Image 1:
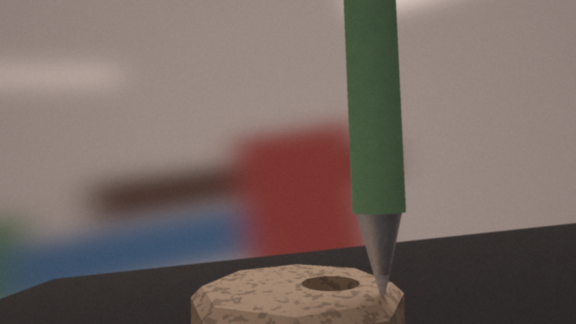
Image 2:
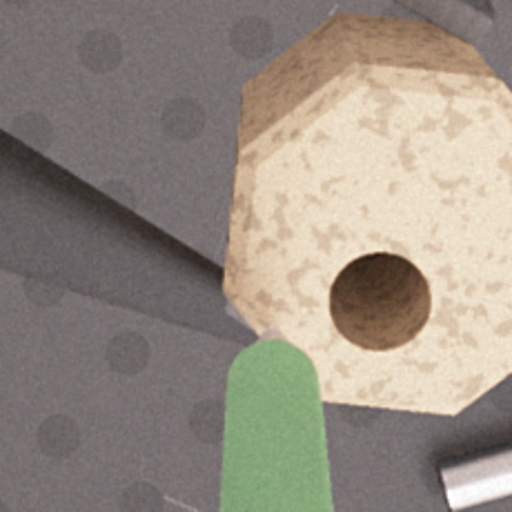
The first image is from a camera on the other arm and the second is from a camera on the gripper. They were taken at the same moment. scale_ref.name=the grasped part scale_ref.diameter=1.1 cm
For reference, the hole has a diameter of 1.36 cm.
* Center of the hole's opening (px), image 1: (330, 283)
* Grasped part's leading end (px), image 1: (382, 294)
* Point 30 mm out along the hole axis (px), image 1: (326, 155)
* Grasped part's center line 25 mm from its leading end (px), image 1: (377, 173)
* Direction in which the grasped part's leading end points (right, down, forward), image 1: [0.03, 1.00, -0.05]
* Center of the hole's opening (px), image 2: (379, 301)
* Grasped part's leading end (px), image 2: (272, 328)
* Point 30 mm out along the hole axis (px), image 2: (403, 405)
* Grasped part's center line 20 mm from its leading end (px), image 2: (273, 395)
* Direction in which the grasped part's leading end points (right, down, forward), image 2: [0.00, -0.11, 0.99]
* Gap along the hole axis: 0.2 mm
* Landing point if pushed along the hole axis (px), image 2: (272, 328)
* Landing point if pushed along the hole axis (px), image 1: (382, 295)

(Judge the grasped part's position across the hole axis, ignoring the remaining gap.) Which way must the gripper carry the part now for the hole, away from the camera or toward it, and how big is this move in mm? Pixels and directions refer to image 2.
Toward the camera, 1.8 mm.

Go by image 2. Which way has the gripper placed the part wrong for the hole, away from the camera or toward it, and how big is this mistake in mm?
Away from the camera, 1.8 mm.

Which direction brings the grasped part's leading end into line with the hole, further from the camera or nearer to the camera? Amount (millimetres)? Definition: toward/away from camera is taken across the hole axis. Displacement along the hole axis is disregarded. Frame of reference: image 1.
9.2 mm further
